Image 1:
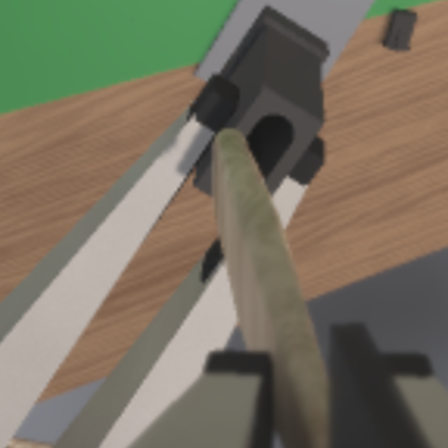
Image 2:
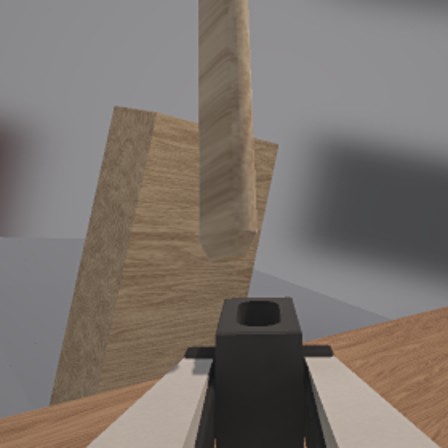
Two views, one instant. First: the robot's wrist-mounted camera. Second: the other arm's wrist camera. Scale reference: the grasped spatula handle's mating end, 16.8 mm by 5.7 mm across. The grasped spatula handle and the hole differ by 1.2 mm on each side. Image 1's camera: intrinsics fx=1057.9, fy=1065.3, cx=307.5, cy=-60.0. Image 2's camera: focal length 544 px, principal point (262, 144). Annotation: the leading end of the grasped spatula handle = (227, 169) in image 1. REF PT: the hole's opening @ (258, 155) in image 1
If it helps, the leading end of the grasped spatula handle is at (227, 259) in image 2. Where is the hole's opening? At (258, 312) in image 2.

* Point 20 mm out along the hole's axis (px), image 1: (254, 206)
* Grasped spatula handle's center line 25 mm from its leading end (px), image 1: (238, 202)
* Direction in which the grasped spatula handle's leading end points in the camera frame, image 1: [-0.14, 0.00, 0.99]
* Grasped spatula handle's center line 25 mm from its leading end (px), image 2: (224, 134)
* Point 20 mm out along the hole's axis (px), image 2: (257, 206)
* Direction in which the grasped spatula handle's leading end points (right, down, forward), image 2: [0.04, 0.94, -0.33]
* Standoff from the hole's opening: 10.1 mm
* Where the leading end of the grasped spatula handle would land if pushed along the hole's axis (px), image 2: (228, 314)
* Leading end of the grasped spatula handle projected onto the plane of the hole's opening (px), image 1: (230, 145)
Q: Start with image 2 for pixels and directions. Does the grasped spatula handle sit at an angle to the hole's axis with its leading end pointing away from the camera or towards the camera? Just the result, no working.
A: Towards
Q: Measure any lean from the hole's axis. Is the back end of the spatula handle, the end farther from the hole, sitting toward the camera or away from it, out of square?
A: Away from it
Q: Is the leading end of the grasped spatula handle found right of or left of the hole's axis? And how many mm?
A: 5.7 mm left
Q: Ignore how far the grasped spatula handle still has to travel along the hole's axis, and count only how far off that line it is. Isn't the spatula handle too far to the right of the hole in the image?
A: No
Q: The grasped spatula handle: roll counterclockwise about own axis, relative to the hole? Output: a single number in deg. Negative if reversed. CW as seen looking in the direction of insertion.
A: 32
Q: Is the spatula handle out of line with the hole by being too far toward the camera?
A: Yes
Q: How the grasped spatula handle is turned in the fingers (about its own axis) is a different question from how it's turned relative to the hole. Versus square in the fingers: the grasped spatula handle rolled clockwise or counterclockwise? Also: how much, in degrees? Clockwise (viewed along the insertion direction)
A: 0°
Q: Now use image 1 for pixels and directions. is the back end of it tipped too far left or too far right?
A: right
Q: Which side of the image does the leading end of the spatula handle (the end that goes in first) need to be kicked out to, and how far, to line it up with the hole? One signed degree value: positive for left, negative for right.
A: -6°
